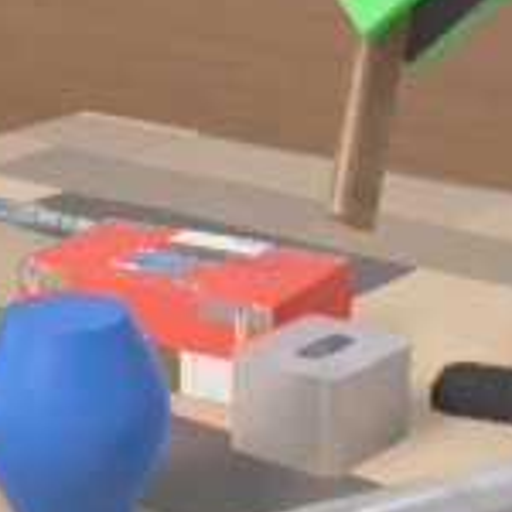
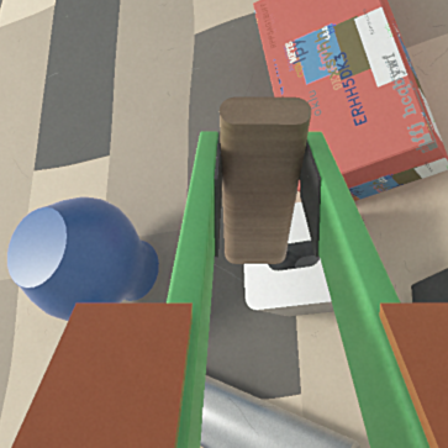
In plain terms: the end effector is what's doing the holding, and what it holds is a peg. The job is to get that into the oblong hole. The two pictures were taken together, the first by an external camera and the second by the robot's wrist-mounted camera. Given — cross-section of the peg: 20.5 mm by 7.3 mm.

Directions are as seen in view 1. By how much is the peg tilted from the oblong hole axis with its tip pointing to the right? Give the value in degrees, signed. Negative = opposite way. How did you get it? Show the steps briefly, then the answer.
Tip at (350,223)
50 mm back along its center line: (378,58)
If it were straight, that would be at (354,52)
The difference has a component of 25.0 px to the right
At about 3.55 px/mm, that's 25.0 / 3.55 = 7.0 mm
Its rear end leans asin(7.0 / 50) = 8° that way, so its tip points to the left
So: -8
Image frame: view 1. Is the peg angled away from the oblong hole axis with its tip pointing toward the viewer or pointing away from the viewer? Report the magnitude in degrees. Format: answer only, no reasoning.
toward, 29°
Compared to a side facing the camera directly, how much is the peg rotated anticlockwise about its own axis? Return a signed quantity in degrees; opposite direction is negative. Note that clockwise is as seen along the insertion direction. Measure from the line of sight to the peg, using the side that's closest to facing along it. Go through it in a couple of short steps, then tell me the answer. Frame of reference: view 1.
Across its tip, its midline runs from (339,222) to (360,223)
Square to the camera, that would run from (337,221) to (362,225)
So it's rolled about 34° clockwise
So: -34
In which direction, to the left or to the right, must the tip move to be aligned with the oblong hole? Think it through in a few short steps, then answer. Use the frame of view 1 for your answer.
Tip at (350,223), oblong hole at (325,346)
Gap along the axis ≈ 38.9 mm
Pushed straight in, it lands at (346,348)
Its miss has a component of 21.7 px to the right
Scale that way ≈ 3.41 px/mm
Offset = 21.7 / 3.41 = 6.4 mm
So: left
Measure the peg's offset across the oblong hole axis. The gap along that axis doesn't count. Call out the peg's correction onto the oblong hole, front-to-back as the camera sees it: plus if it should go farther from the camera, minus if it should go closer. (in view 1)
+1.0 mm
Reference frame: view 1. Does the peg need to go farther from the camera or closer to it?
Farther from the camera, by 1.0 mm.
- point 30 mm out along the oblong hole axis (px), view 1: (327,251)
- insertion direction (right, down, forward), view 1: [0.04, 0.94, 0.33]
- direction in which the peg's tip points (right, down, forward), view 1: [-0.19, 0.97, -0.13]
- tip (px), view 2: (255,253)
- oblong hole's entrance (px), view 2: (293,255)
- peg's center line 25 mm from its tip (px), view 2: (257,222)
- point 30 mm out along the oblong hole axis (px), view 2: (259,241)
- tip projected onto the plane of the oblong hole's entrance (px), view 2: (300,270)
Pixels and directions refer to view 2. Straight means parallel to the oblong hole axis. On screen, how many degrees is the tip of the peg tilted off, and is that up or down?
20°, down
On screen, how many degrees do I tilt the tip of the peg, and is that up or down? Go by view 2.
20°, up
